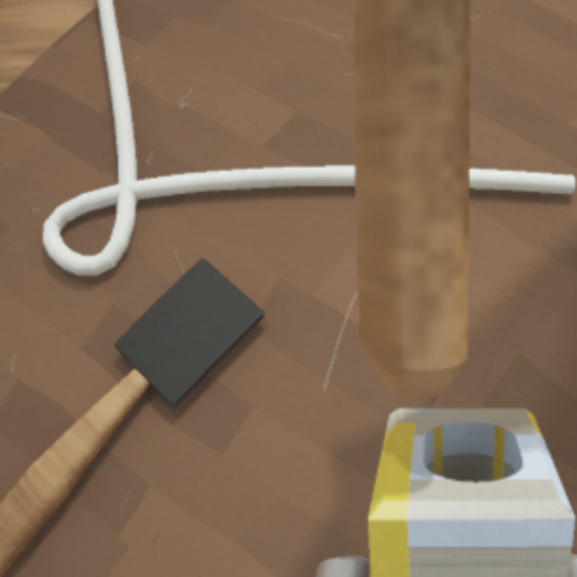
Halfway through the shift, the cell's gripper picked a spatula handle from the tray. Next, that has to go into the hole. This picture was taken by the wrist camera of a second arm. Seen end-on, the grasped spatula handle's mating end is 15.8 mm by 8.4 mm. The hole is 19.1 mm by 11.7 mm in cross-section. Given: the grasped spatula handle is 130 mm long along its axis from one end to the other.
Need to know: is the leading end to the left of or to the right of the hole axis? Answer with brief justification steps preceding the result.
Leading end at (411, 383), hole at (471, 448)
Gap along the axis ≈ 10.2 mm
Pushed straight in, it lands at (412, 470)
Its miss has a component of 59.3 px to the left
Scale that way ≈ 8.55 px/mm
Offset = 59.3 / 8.55 = 6.9 mm
So: Left
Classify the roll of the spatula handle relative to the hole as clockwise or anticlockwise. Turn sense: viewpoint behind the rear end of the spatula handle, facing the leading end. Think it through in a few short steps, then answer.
Across its leading end, its midline runs from (389, 386) to (432, 380)
Matched to the hole, that would run from (387, 383) to (434, 383)
So it's rolled about 25° anticlockwise
So: Anticlockwise
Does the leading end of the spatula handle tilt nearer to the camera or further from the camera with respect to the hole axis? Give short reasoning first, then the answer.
If it were straight, the spatula handle would be seen about 73° from end-on
It's seen about 71° from end-on
Its rear end leans 73 - 71 = 2° nearer to the camera, so its leading end points further from the camera
So: Further
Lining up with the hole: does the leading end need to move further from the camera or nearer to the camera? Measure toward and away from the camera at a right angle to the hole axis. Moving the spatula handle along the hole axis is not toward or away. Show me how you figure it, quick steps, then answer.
Leading end at (411, 383), hole at (471, 448)
Gap along the axis ≈ 10.2 mm
Pushed straight in, it lands at (412, 470)
Its miss has a component of 22.3 px nearer to the camera
Scale that way ≈ 3.39 px/mm
Offset = 22.3 / 3.39 = 6.6 mm
So: Further
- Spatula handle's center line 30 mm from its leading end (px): (408, 95)
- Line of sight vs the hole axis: 68 deg
